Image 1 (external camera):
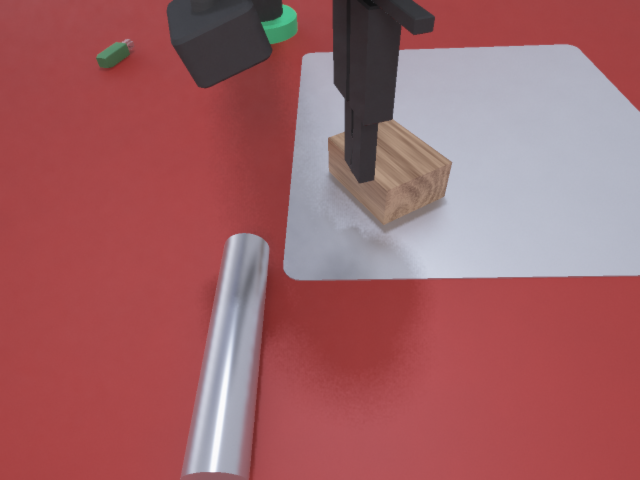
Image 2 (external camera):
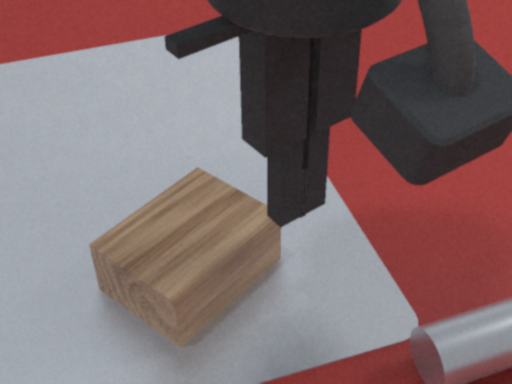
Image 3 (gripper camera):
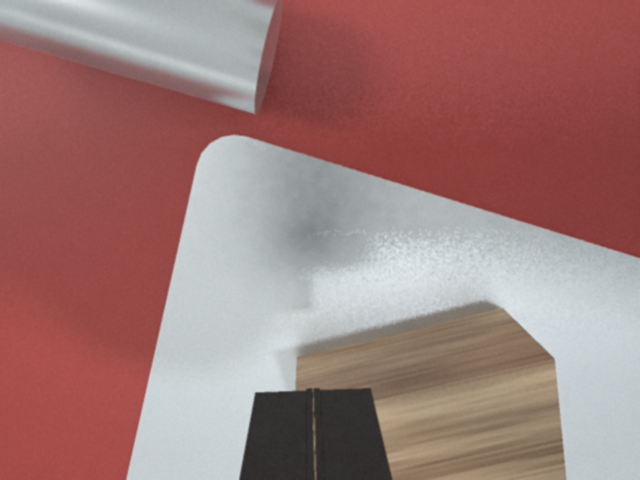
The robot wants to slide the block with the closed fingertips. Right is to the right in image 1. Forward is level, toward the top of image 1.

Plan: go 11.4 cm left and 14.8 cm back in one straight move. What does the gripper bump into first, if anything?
Nothing
